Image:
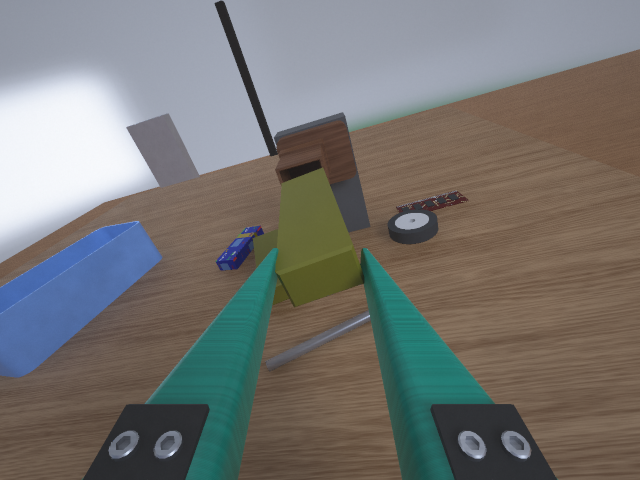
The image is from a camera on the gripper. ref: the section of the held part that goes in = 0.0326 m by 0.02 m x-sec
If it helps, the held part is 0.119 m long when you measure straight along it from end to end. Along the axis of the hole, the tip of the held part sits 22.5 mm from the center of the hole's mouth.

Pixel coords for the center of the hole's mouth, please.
(302, 178)
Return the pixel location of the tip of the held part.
(307, 187)
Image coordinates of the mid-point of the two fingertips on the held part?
(319, 257)
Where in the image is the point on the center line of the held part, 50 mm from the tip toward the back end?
(311, 212)
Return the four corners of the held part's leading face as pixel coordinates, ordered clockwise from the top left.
(284, 183), (321, 169), (329, 190), (292, 203)
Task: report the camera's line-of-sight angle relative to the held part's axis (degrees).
18.2 degrees
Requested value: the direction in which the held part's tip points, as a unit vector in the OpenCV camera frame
[-0.09, -0.47, 0.88]
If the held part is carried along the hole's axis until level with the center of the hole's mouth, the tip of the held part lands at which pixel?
(308, 177)
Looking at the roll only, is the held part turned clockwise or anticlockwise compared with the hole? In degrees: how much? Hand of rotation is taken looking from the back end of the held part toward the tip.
Anticlockwise, 3.6 degrees
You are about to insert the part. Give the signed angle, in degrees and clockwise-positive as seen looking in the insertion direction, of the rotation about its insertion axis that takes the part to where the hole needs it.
+3.6°
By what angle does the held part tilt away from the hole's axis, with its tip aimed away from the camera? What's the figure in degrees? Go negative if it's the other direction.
+2.2
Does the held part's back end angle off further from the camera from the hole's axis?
No
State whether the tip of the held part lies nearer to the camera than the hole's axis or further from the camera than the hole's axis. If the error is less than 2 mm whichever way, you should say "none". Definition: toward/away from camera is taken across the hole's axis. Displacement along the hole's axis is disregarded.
none
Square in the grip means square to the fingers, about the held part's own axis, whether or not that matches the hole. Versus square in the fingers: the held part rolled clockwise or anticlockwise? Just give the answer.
Anticlockwise
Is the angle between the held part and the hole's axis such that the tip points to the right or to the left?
Left
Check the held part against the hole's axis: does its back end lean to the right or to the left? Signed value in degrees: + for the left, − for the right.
-4.9
